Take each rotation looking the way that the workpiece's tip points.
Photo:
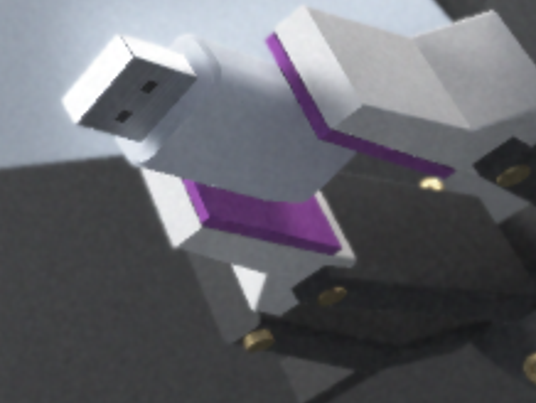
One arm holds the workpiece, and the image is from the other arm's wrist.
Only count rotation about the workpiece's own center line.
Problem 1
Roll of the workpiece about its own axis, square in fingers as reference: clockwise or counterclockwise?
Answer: Clockwise
